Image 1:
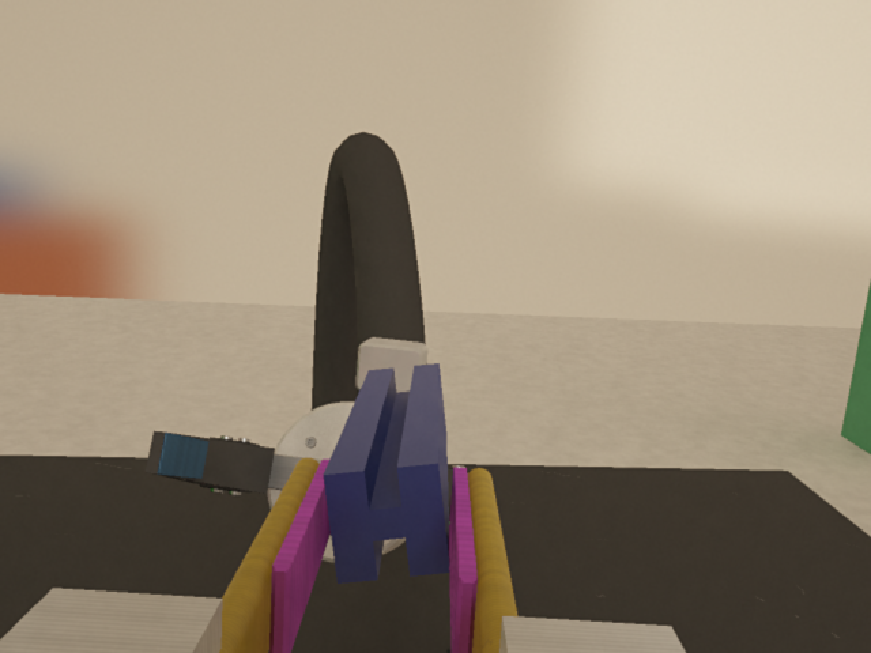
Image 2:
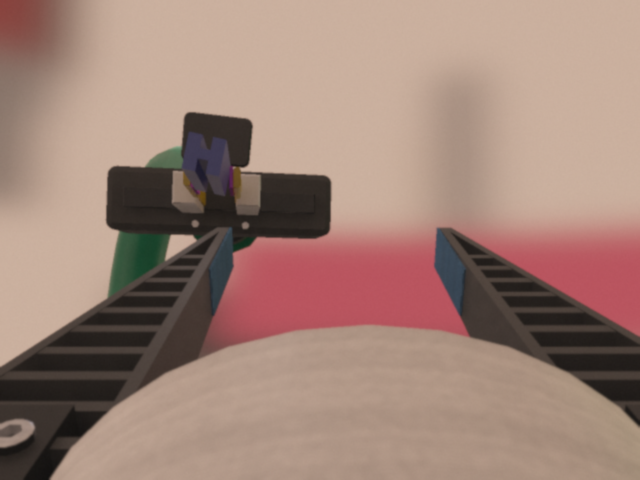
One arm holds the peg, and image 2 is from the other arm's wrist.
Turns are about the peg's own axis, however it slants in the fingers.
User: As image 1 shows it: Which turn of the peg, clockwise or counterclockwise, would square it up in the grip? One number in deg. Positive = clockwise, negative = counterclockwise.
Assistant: 10

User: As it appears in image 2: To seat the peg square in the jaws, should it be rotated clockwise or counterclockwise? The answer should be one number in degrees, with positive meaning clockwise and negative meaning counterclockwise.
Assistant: -10

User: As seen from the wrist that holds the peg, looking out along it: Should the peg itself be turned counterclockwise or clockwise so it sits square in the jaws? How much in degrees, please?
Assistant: clockwise, 10 deg

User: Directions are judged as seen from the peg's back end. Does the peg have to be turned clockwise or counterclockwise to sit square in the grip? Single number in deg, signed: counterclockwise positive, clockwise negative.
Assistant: -10
